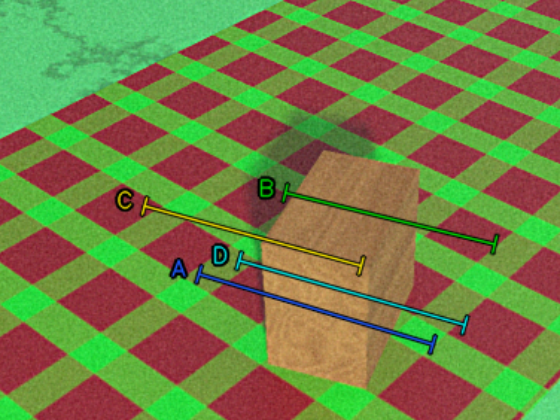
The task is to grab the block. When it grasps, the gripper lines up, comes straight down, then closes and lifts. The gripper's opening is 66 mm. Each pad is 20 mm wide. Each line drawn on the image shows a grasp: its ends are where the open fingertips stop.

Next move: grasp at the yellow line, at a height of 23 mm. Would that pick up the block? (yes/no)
no
